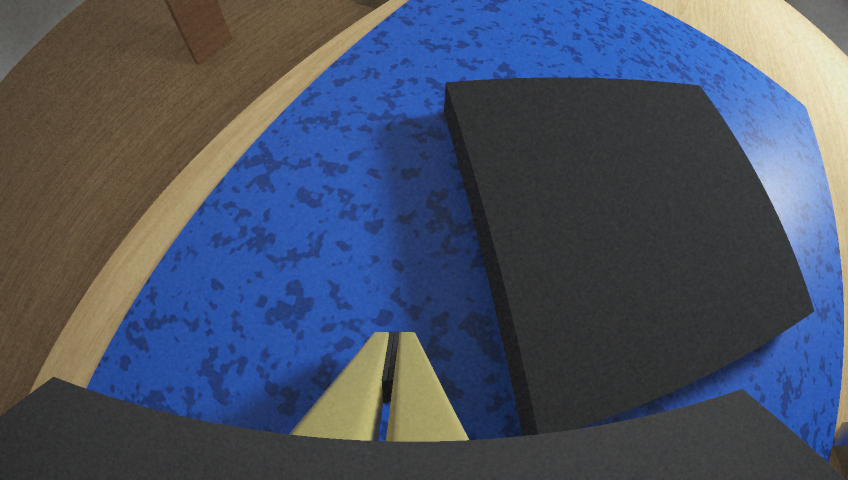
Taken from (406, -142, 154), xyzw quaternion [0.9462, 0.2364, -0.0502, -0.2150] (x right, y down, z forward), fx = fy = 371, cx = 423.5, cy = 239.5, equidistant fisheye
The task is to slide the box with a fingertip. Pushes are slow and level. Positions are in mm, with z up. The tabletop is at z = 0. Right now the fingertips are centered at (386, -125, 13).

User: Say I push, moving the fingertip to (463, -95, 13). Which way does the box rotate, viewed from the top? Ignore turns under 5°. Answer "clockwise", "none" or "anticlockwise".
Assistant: anticlockwise

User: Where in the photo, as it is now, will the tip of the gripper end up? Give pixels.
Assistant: (599, 358)

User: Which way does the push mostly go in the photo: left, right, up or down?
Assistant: right

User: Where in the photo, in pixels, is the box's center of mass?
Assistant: (654, 208)
